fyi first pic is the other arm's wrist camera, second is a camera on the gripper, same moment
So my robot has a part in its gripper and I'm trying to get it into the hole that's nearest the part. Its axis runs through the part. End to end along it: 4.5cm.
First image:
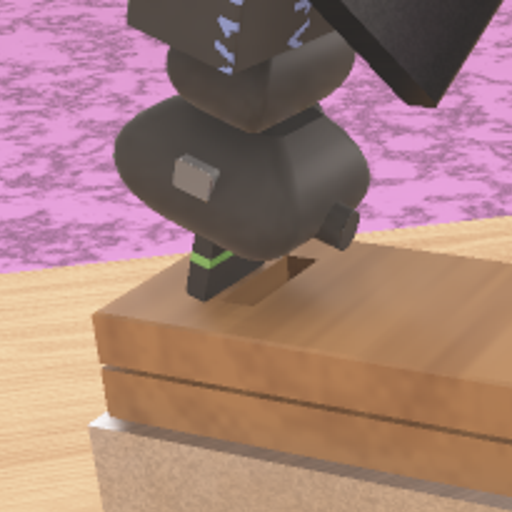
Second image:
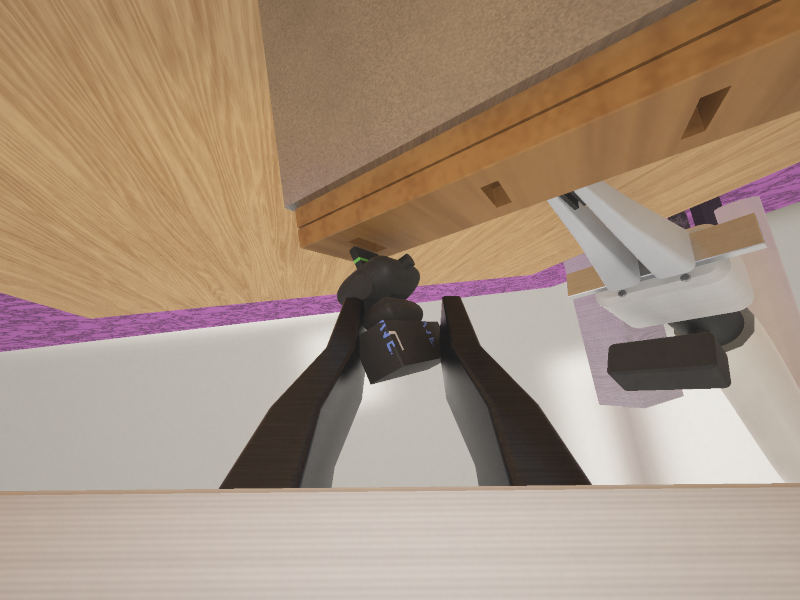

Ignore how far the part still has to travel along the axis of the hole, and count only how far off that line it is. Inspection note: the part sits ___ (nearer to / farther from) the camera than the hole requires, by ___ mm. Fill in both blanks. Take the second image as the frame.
Farther from, 5 mm
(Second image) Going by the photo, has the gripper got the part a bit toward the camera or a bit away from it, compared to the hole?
A bit away from the camera, 5 mm.
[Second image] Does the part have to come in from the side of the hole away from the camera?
Yes
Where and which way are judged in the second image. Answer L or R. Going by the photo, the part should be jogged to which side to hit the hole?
R
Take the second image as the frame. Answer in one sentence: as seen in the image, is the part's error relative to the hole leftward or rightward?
Its error is leftward.
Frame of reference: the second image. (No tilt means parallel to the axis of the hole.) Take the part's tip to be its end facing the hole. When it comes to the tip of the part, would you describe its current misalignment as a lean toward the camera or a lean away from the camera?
Away
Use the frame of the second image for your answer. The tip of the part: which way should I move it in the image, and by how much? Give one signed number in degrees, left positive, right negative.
-14°
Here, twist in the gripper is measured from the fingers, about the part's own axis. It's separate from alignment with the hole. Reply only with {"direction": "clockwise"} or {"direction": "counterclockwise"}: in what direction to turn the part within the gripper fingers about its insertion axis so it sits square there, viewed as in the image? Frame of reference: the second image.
{"direction": "clockwise"}
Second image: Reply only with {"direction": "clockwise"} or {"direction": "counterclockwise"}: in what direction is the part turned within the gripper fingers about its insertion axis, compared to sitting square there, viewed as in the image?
{"direction": "counterclockwise"}
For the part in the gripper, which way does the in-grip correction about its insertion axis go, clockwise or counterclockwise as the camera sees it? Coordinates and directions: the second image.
clockwise
